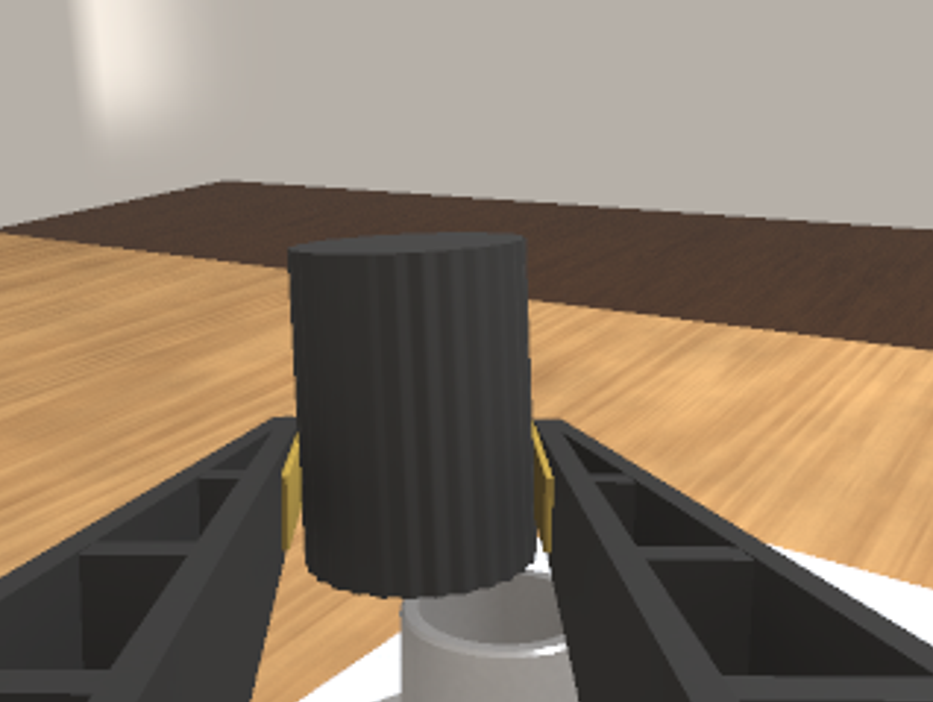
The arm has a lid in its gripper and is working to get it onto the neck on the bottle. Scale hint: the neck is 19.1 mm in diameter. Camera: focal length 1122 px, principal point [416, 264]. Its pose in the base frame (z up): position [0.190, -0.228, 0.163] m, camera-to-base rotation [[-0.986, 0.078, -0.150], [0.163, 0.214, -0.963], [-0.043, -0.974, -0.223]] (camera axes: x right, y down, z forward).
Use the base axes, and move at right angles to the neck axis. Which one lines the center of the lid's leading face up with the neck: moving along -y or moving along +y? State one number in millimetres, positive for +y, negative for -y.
+9.6

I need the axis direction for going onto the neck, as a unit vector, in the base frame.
[0.05, 0.09, -0.99]

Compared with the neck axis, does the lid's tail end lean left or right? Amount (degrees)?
left, 2 degrees

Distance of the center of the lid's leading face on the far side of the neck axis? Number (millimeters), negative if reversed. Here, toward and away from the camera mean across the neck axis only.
+8.3

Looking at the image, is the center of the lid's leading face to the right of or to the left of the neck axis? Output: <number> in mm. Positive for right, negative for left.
-7.8

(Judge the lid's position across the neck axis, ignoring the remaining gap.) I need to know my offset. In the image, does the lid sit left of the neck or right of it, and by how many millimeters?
Left of it, 7.8 mm

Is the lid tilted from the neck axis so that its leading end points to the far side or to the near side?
near side

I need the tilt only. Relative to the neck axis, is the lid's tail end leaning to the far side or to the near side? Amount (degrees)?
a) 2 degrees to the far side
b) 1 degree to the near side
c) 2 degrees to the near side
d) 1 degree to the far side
a

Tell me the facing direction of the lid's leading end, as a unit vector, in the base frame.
[0.02, 0.12, -0.99]

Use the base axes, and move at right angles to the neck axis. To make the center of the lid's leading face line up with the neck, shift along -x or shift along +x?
-x

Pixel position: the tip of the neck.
[501, 605]

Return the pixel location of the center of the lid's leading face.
[421, 553]

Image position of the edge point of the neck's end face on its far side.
[497, 565]

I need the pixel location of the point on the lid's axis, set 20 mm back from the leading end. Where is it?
[411, 359]

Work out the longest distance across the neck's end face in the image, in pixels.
204 px

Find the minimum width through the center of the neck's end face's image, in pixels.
87 px

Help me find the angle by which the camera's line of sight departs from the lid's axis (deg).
70 degrees

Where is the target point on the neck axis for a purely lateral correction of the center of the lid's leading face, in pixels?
[501, 587]

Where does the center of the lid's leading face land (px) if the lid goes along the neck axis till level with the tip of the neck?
[421, 570]

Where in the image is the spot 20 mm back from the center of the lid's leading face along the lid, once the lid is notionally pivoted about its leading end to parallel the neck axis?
[419, 360]

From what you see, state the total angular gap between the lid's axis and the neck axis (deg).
3 degrees
